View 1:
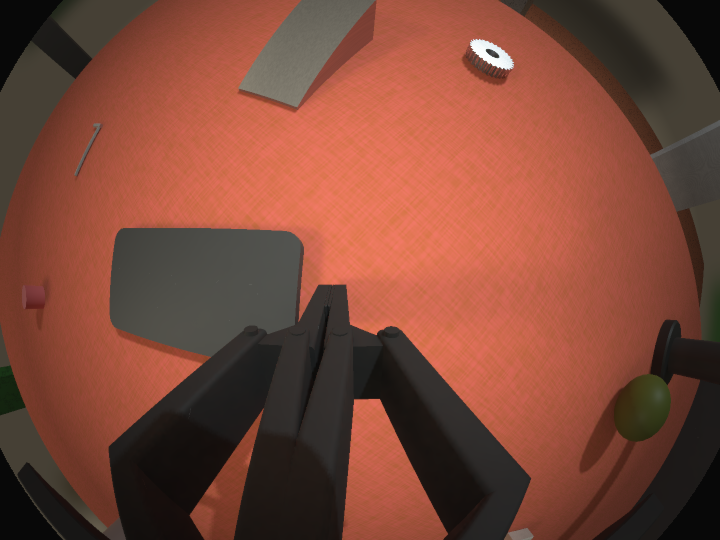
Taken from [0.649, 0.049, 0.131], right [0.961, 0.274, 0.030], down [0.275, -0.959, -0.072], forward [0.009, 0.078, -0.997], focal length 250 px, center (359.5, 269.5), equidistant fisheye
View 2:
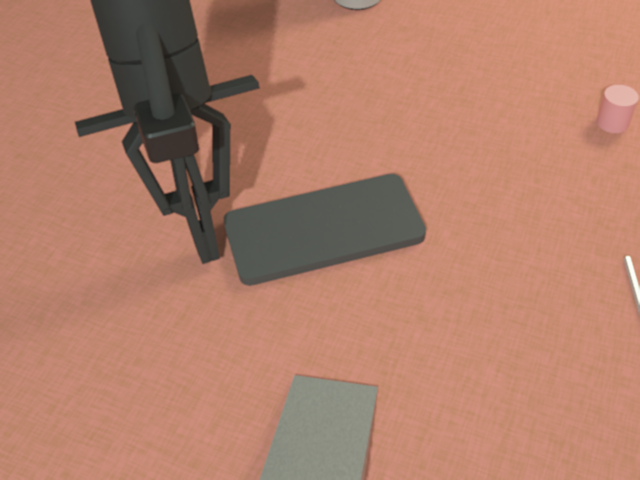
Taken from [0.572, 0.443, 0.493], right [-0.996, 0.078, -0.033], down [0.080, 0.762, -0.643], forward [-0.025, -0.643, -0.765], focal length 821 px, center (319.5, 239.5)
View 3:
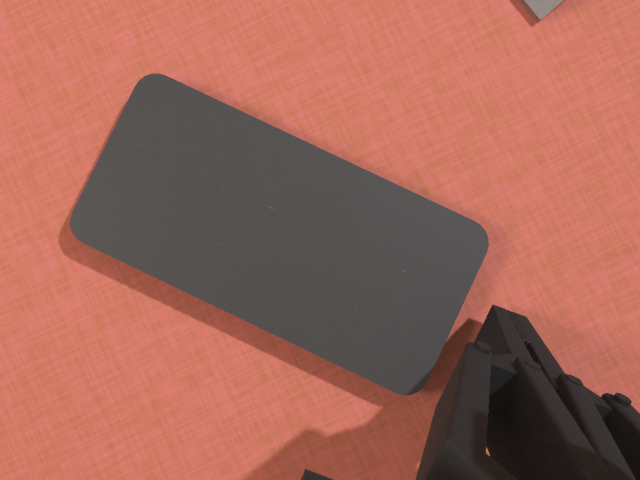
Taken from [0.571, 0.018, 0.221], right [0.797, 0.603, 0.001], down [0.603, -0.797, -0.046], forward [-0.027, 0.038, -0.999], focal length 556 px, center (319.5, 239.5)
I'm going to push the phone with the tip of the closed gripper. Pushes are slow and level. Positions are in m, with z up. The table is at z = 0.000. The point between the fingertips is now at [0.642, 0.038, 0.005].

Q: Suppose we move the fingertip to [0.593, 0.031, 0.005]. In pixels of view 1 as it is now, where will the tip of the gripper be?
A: [242, 290]

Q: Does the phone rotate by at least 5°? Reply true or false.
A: false

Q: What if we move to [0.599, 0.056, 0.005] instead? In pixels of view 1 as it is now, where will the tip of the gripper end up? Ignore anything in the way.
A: [264, 247]

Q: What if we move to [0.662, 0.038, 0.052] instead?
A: [380, 330]
